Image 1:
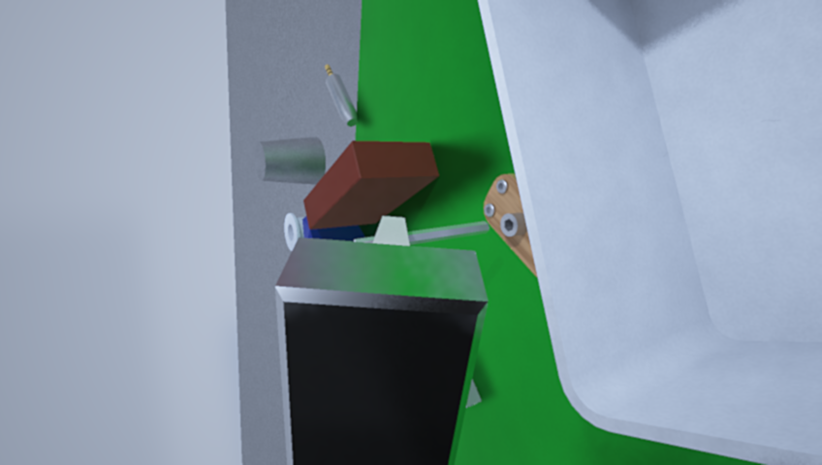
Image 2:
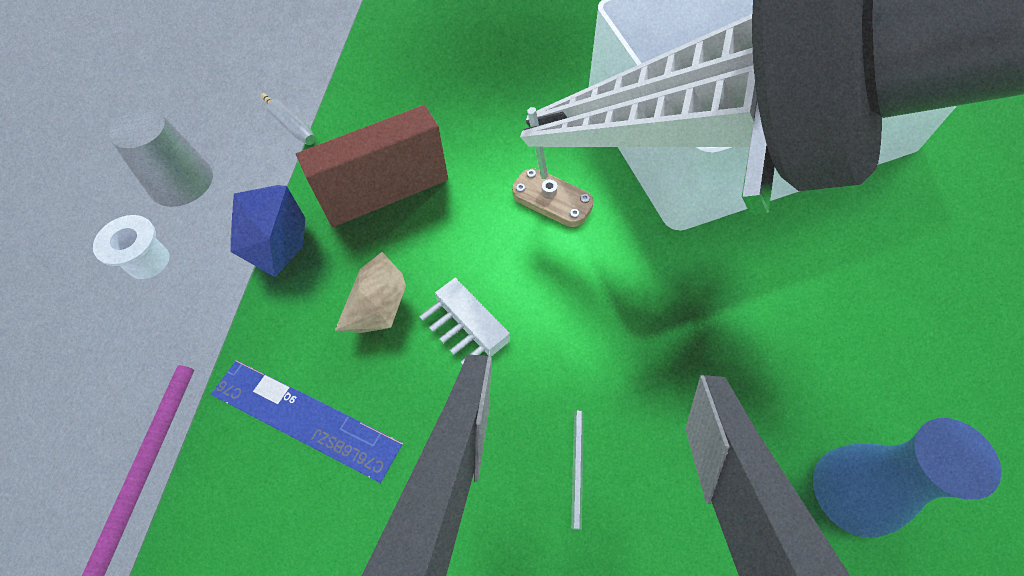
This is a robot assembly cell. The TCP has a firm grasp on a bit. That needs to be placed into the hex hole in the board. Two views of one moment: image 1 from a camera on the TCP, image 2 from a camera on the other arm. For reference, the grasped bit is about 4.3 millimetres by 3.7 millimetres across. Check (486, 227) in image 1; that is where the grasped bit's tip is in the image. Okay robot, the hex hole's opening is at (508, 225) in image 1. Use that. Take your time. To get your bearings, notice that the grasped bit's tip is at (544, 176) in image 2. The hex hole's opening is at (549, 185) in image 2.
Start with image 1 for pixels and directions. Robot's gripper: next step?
Tilt the bit's back end 9° nearer to the camera, pivoting on its tip. Turn it 15° clockwise, as seen from its back end. Move the bit 0.30 cm nearer to the camera. Then guide it straight in.
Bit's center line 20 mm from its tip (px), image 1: (437, 234)
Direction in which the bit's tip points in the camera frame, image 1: [0.90, -0.13, 0.41]
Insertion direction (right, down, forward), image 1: [0.83, -0.10, 0.55]
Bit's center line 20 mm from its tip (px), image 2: (539, 152)
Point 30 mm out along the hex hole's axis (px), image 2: (551, 146)
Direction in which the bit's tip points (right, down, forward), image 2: [0.16, 0.42, 0.89]
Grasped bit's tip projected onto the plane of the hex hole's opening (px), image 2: (544, 186)
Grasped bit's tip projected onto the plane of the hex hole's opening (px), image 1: (502, 225)

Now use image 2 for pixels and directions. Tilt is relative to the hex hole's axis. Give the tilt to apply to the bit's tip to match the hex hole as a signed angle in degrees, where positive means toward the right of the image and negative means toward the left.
-8°

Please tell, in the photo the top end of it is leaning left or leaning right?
left

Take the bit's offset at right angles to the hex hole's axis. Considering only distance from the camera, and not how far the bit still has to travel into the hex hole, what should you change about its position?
Move it farther from the camera

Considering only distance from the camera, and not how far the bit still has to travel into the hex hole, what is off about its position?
It is too close to the camera

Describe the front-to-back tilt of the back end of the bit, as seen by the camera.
Leaning toward the camera
